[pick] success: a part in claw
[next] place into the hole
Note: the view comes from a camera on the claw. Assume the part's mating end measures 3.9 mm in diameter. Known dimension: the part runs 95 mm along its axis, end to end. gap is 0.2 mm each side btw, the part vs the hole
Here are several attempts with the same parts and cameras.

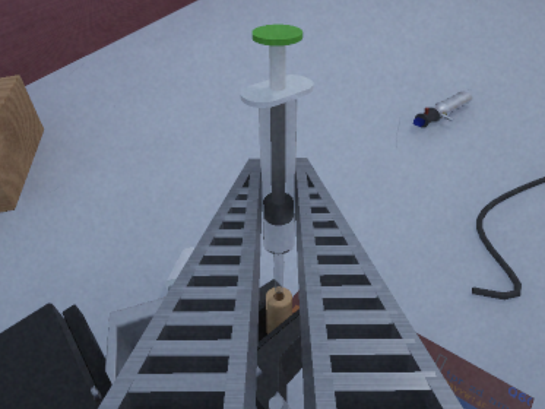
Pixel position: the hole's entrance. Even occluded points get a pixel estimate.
[279, 296]

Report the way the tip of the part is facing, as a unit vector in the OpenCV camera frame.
[0.01, 0.84, 0.54]

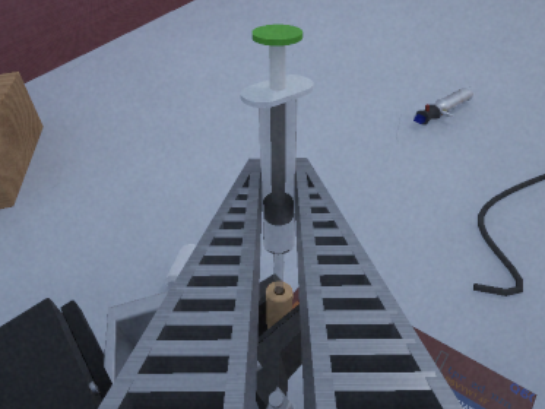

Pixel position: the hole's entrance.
[279, 290]

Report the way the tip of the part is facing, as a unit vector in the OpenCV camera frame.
[0.01, 0.84, 0.54]

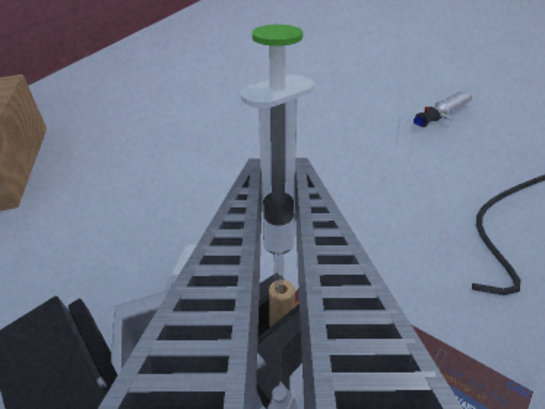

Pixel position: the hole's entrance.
[282, 289]

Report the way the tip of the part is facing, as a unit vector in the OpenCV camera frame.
[0.01, 0.84, 0.54]
